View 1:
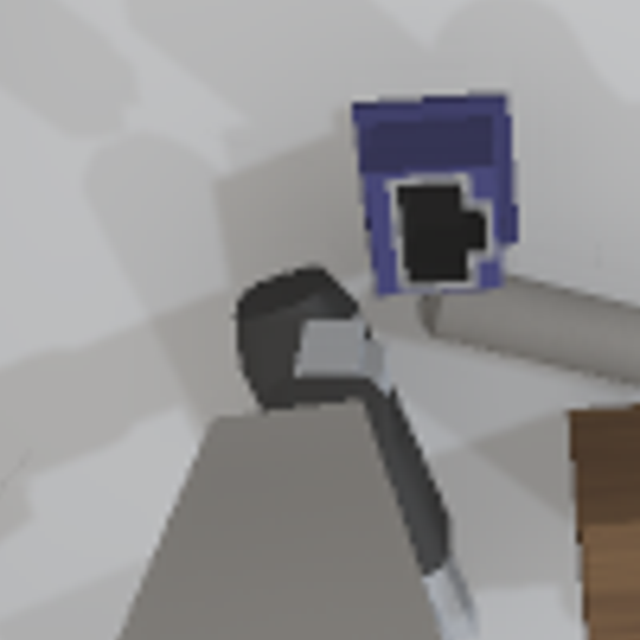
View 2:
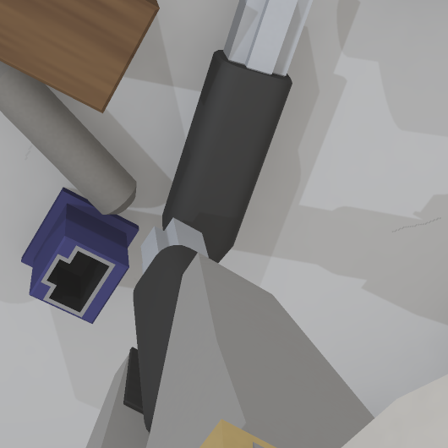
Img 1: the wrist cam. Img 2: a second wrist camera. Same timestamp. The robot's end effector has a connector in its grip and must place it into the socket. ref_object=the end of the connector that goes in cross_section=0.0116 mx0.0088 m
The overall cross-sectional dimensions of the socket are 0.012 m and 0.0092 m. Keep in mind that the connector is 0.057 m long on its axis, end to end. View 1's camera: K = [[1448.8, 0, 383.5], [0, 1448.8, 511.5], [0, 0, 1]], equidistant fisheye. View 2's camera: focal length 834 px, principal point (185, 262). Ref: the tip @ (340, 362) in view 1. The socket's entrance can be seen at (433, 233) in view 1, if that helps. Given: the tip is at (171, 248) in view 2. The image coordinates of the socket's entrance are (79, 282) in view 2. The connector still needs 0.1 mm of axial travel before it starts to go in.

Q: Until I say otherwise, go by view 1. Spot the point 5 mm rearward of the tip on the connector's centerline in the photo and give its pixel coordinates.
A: (336, 385)
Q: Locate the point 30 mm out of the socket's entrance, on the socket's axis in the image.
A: (424, 372)
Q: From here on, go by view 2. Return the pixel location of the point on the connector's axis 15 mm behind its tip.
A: (178, 285)
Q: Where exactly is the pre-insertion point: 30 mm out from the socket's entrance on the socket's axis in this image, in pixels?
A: (76, 369)
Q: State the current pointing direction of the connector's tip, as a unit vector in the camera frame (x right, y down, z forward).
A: [-0.10, -0.46, 0.88]
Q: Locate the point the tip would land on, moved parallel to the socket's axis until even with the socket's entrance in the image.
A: (171, 247)
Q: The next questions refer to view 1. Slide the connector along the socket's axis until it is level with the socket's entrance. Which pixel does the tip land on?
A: (340, 362)
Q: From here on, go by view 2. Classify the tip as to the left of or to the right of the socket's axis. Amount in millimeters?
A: right, 19 mm
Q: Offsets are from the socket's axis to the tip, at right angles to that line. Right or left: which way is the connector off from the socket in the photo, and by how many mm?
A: Right, 19 mm
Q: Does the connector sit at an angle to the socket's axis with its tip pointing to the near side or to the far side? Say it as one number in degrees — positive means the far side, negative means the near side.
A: 0
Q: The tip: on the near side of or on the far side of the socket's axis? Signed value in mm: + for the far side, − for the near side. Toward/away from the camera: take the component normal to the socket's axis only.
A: -6
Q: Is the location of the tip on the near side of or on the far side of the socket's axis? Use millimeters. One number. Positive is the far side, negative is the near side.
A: -6
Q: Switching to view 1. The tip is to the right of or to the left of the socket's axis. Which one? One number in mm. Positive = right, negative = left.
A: -9
